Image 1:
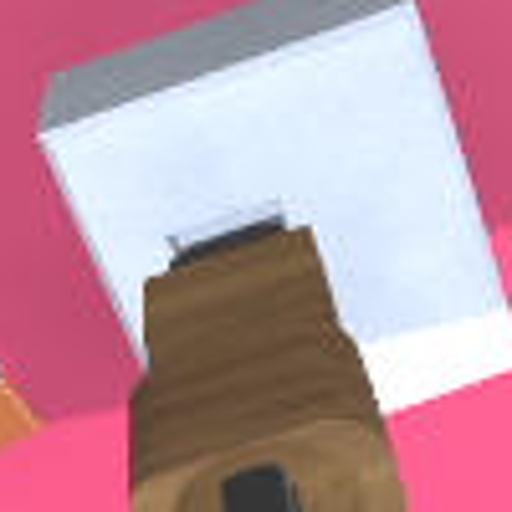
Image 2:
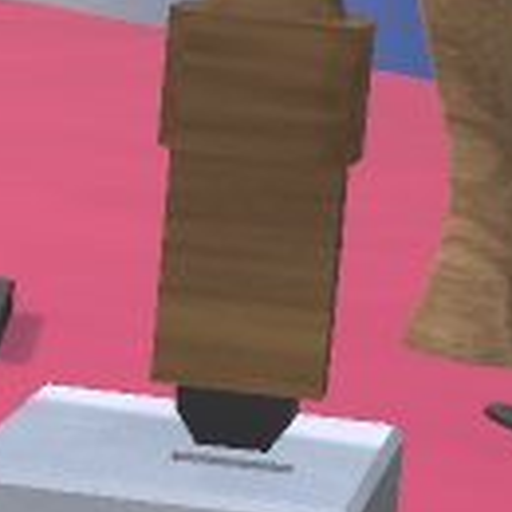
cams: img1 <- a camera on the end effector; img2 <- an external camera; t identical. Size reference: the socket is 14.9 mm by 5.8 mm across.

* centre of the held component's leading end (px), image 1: (229, 244)
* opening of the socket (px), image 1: (228, 237)
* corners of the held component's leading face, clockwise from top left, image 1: (192, 245), (258, 222), (267, 244), (201, 266)
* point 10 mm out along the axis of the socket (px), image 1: (234, 275)
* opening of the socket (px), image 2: (232, 461)
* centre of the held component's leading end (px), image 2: (233, 445)
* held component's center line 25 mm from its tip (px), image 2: (251, 245)
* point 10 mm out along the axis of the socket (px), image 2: (239, 381)
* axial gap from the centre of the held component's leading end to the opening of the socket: 2 mm
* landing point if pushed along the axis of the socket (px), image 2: (232, 461)
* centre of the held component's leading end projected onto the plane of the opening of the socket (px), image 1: (228, 237)
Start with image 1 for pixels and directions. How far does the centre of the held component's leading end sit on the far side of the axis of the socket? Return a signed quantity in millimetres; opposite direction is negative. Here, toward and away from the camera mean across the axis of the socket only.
0
